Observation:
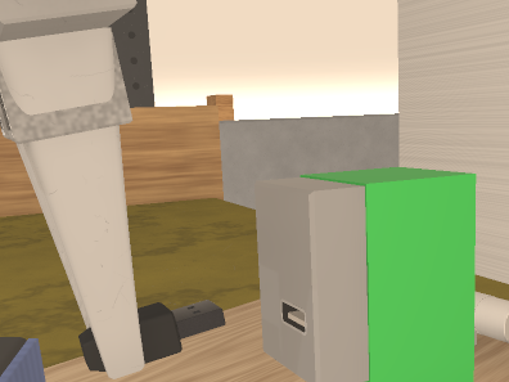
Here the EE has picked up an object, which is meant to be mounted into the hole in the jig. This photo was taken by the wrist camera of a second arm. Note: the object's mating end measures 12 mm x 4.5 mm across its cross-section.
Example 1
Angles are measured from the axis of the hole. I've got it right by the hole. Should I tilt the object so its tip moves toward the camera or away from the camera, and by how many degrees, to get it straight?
Tip away from the camera, 5°
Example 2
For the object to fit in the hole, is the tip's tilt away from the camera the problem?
No
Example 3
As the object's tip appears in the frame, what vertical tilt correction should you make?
Tip tilted down
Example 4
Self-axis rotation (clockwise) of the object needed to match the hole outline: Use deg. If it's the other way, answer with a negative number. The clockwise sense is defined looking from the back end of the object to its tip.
2
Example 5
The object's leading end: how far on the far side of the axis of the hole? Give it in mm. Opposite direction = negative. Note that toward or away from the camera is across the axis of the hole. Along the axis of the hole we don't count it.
14.8
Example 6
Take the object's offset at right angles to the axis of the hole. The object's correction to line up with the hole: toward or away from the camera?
Toward
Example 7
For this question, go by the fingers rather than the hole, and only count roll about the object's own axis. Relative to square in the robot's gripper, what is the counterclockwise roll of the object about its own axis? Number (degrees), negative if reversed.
2
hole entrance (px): (293, 316)
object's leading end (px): (217, 311)
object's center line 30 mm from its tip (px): (98, 348)
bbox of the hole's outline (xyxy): [281, 301, 305, 333]
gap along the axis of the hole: 14.0 mm
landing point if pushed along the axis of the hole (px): (267, 303)
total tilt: 9°
